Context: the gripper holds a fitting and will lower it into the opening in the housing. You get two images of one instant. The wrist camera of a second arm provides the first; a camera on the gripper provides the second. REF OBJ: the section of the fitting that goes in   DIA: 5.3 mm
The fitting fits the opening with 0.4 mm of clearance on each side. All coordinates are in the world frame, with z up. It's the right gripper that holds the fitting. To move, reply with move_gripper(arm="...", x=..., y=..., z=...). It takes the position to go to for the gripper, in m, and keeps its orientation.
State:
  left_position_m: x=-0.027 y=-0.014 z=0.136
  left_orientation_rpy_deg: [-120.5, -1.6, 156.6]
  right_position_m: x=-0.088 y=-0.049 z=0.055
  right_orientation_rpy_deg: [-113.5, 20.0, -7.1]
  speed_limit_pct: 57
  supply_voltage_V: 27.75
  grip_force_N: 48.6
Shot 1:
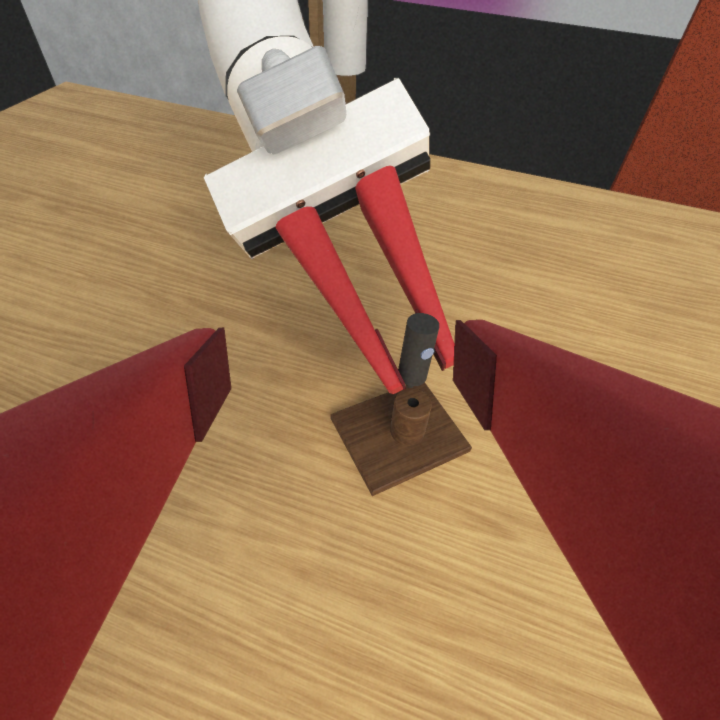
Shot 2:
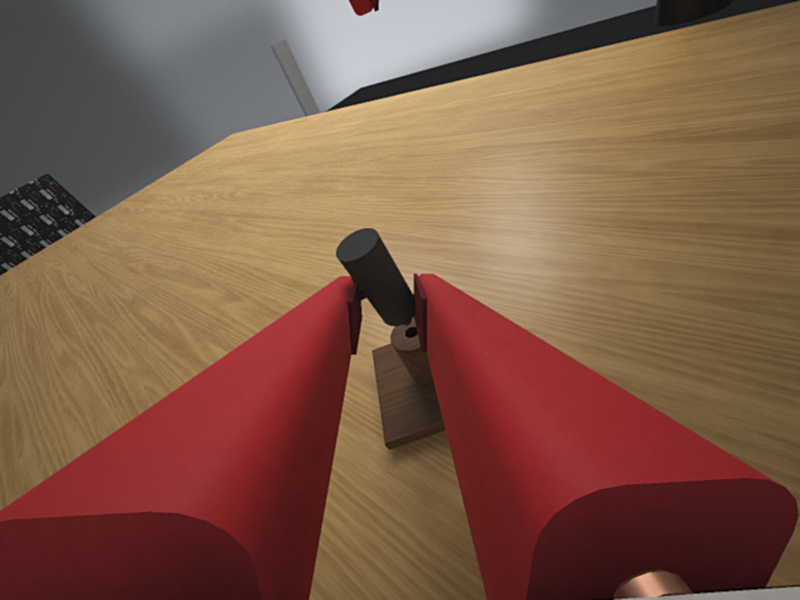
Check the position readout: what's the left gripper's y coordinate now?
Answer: -0.014 m
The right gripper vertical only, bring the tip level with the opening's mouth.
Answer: move_gripper(arm="right", x=-0.088, y=-0.049, z=0.045)
